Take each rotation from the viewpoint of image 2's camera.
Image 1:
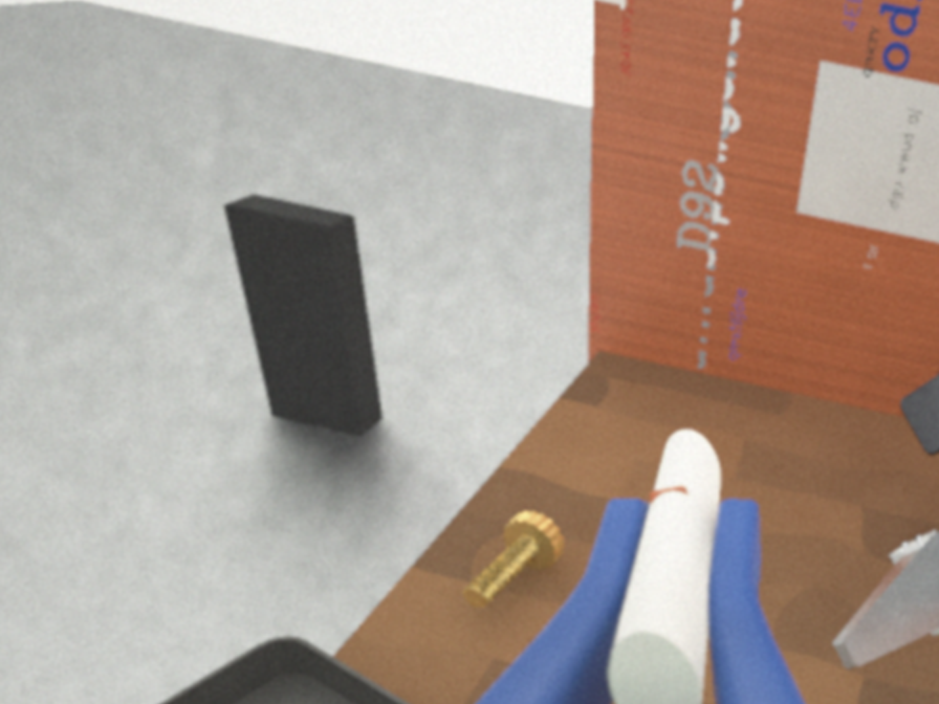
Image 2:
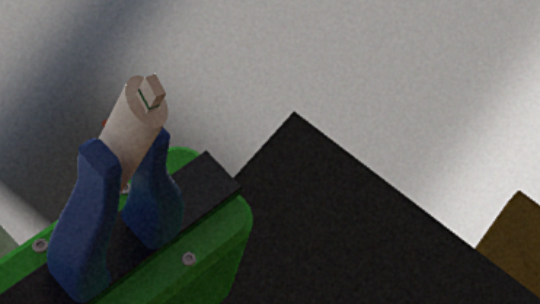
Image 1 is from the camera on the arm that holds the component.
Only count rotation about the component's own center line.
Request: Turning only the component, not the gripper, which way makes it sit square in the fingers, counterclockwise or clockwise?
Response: Counterclockwise
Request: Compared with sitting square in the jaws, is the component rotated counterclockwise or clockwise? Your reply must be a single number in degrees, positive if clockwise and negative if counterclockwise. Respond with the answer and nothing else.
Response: 11
